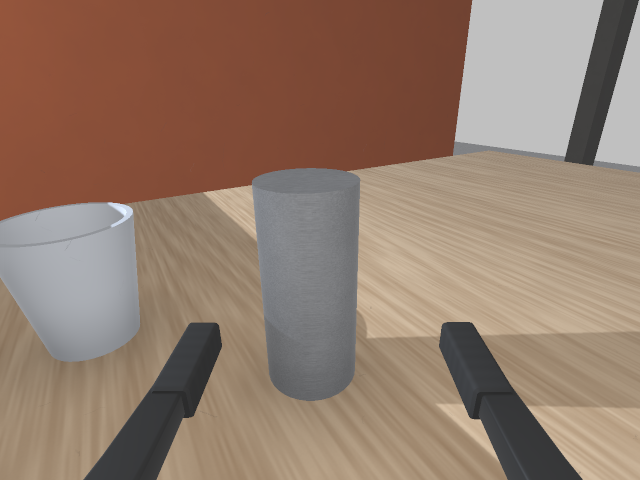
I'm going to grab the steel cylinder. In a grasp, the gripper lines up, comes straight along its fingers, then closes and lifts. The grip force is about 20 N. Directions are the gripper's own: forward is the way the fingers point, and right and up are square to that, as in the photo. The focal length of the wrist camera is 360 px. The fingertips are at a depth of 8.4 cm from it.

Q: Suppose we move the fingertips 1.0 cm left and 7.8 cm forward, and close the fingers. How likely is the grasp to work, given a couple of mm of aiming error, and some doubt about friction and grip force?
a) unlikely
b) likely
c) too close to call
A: c
